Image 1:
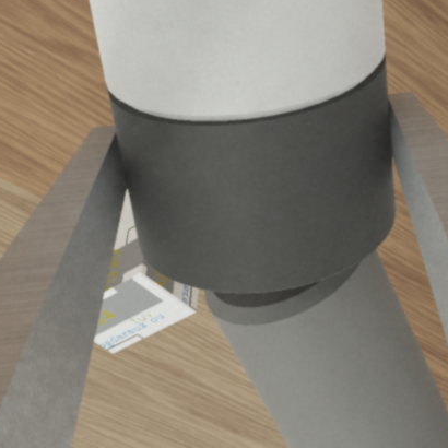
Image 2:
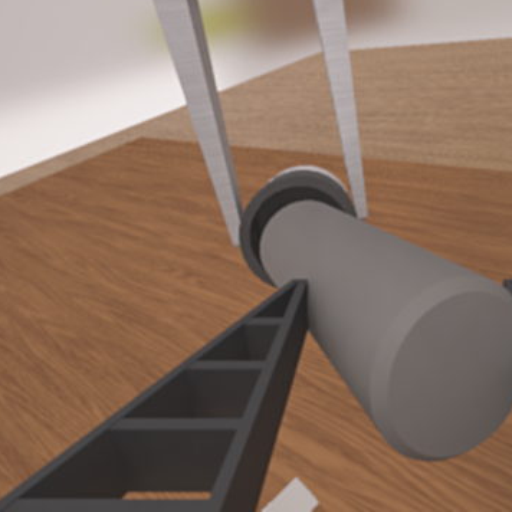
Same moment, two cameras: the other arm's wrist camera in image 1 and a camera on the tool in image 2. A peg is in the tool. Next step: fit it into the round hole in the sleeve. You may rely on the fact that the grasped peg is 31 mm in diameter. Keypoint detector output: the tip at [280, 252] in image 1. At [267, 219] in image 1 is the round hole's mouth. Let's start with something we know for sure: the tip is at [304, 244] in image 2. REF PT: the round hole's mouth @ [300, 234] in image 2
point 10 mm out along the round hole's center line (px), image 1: [274, 268]
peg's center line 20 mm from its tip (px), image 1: [322, 333]
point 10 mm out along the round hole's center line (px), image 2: [299, 240]
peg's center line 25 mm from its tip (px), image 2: [326, 261]
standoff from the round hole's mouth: 8.0 mm
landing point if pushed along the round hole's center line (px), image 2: [305, 238]
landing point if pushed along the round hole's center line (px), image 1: [275, 212]
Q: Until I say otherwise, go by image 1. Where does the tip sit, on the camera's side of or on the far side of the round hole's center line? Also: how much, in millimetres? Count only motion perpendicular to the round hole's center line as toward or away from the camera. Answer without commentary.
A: 1.9 mm to the far side
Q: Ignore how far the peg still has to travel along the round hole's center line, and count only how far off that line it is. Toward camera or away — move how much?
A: 1.9 mm toward the camera.
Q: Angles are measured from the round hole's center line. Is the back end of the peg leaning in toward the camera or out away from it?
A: away
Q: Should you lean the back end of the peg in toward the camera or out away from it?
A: toward
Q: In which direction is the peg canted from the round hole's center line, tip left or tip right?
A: left
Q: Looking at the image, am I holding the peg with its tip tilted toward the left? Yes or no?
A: Yes
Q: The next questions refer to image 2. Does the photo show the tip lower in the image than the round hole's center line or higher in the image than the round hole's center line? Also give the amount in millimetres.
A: 1.6 mm lower
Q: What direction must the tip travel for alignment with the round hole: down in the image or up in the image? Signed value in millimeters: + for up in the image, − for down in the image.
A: 1.6
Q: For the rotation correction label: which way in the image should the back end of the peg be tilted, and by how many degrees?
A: Left, 17°
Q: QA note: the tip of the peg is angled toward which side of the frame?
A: Left
